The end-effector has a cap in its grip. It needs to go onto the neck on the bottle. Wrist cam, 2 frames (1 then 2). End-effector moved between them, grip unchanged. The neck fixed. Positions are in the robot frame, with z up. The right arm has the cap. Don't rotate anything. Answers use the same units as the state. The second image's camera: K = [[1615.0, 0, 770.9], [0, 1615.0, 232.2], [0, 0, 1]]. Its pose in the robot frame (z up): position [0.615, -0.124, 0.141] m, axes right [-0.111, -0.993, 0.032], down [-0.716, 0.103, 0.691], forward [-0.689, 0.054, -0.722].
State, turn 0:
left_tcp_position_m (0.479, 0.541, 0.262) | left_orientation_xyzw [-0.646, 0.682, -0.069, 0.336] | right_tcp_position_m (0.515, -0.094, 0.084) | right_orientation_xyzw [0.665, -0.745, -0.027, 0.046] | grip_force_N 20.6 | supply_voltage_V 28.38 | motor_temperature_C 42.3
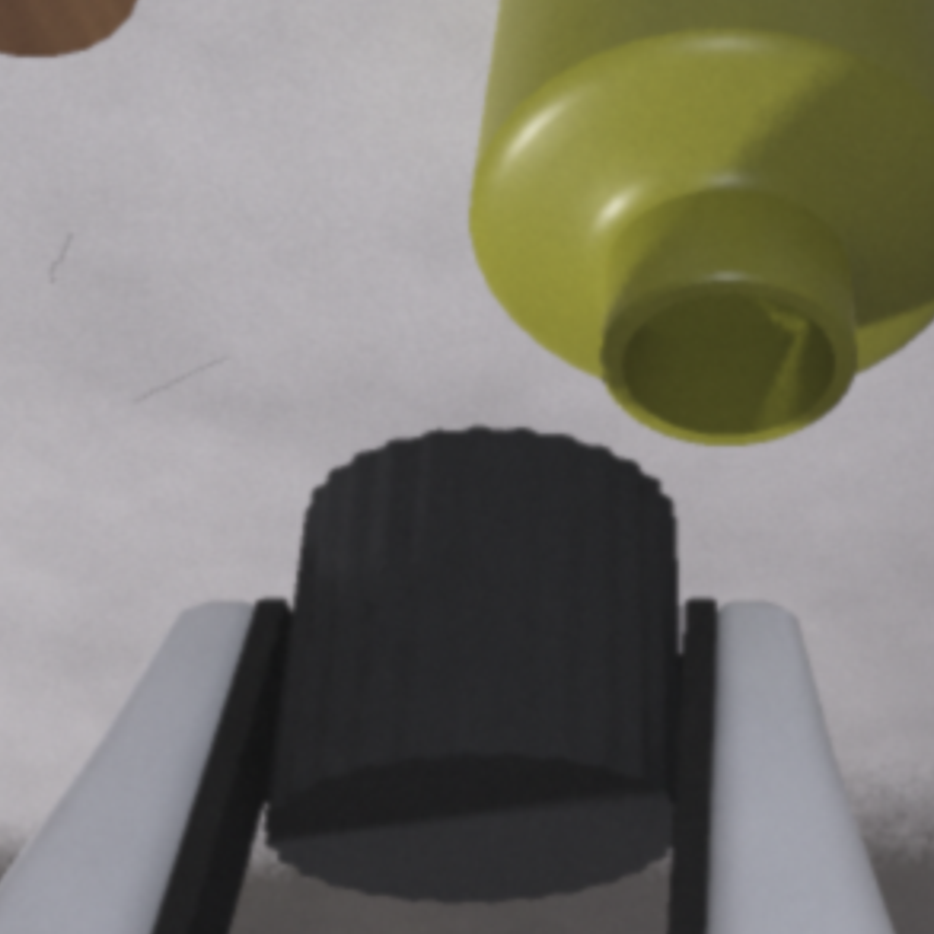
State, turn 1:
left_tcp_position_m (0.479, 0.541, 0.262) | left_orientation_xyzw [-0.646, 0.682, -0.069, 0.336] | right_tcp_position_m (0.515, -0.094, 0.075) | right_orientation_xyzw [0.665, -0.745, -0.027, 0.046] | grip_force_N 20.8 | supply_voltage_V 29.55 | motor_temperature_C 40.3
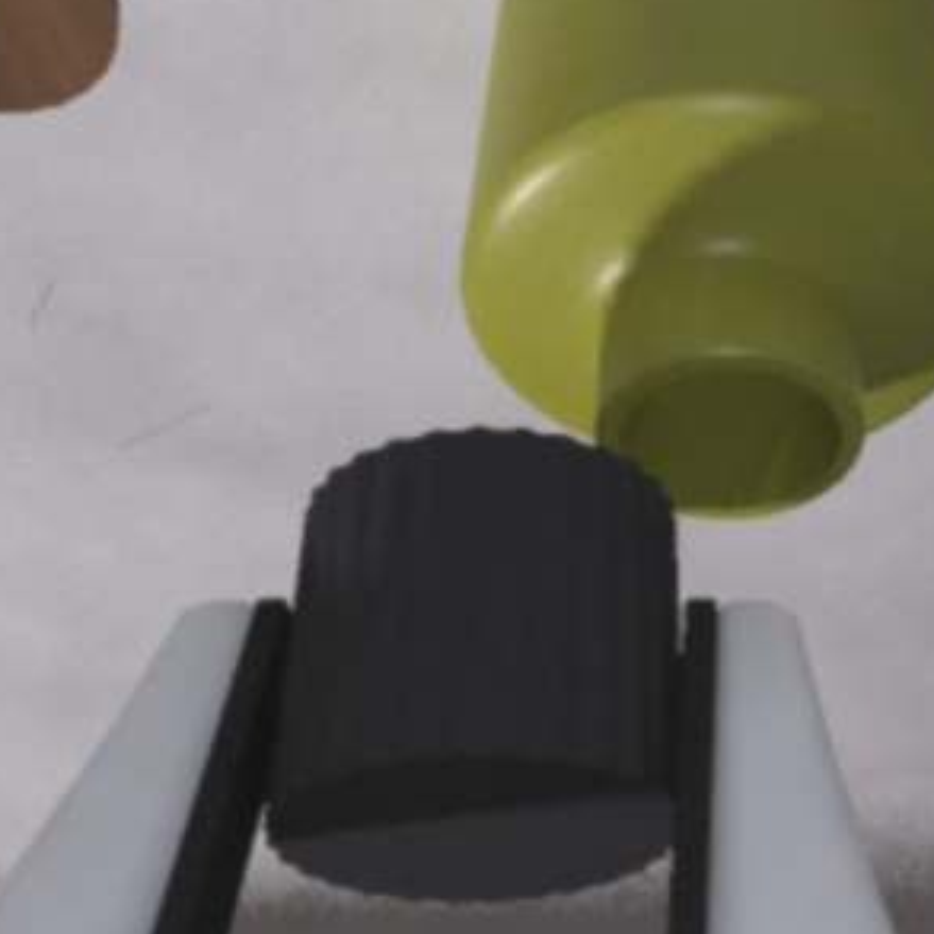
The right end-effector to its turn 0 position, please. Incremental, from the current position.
(0.000, 0.000, 0.009)

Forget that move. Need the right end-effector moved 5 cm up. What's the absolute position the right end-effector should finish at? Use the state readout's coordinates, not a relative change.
(0.515, -0.094, 0.125)
